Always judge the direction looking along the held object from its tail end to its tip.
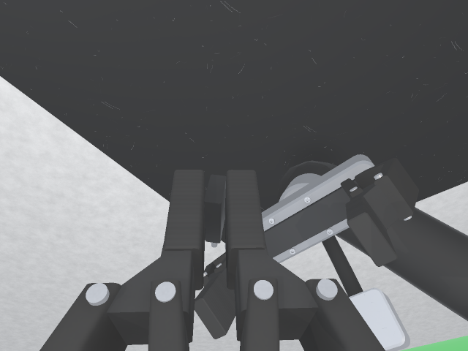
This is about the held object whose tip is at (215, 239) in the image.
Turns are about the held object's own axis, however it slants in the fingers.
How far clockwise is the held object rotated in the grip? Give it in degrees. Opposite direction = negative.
10
